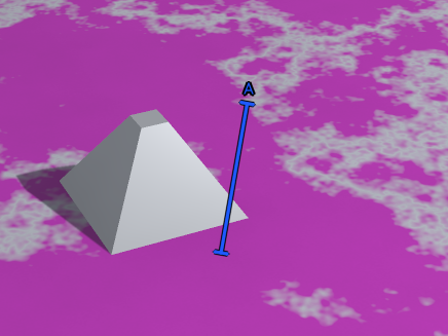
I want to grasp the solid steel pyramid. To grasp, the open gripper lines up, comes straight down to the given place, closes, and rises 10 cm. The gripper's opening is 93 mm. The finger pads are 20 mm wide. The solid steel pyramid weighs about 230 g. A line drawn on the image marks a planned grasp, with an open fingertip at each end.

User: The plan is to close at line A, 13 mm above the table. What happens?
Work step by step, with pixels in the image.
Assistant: Open fingertips: (221, 252) and (247, 103)
Way in: clear.
The fingers overlap it by 3 mm from their tips.
They meet a corner or a slope.
That's too steep for friction to hold.
Answer: It slips out of the fingers as they lift.
